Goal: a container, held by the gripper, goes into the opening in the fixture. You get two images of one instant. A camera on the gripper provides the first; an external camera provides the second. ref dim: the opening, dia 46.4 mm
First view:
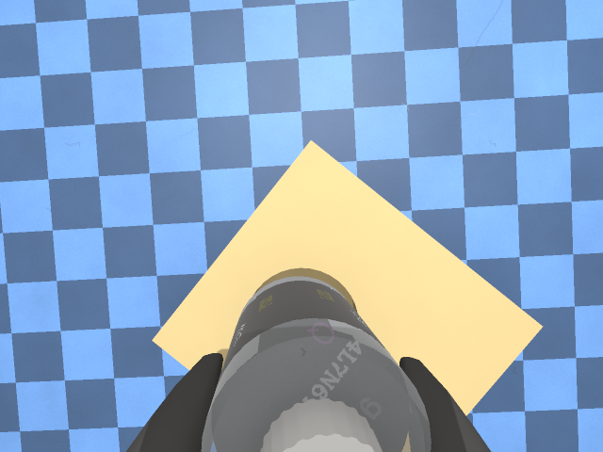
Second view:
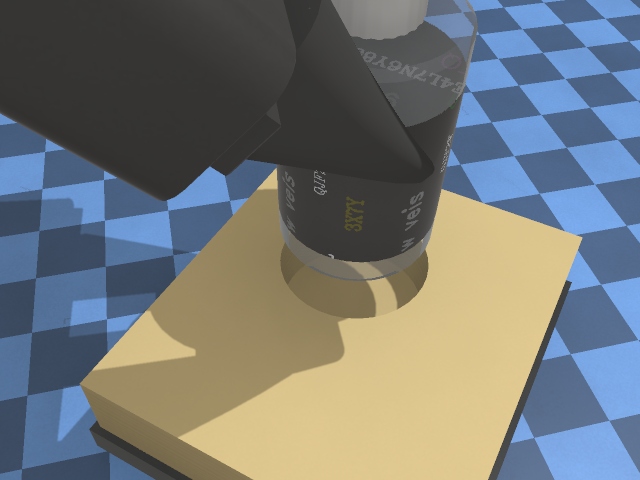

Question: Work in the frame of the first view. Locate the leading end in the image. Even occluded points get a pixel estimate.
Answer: (297, 335)
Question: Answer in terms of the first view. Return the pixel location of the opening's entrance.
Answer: (301, 324)
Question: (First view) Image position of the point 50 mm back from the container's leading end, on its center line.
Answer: (309, 400)
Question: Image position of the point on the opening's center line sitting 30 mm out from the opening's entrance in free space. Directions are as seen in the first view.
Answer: (299, 350)
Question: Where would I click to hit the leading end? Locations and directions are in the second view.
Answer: (355, 222)
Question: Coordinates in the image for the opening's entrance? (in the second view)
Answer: (354, 259)
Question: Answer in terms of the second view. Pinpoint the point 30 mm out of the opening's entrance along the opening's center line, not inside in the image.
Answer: (357, 187)
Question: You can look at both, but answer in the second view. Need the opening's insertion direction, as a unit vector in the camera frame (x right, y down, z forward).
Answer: [0.00, 0.69, 0.72]
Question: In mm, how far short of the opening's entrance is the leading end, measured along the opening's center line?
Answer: 15 mm
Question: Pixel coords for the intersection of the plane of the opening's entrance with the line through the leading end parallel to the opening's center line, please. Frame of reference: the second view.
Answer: (353, 256)
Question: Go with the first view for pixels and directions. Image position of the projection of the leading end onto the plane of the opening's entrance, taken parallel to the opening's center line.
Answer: (298, 324)
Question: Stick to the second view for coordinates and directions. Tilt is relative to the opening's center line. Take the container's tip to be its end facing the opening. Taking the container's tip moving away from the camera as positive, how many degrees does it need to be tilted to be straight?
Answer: -5°
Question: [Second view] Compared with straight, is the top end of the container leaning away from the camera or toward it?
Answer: Toward
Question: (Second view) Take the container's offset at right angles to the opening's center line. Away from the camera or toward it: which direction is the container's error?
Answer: Away from the camera.
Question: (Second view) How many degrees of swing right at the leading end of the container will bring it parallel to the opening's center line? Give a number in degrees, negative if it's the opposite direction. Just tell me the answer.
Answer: +1
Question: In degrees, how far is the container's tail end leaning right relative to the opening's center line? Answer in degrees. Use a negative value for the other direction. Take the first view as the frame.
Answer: +5
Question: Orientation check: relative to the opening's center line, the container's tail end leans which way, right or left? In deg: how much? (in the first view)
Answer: Right, 5 deg
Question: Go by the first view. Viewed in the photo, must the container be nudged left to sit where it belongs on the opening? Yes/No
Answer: No
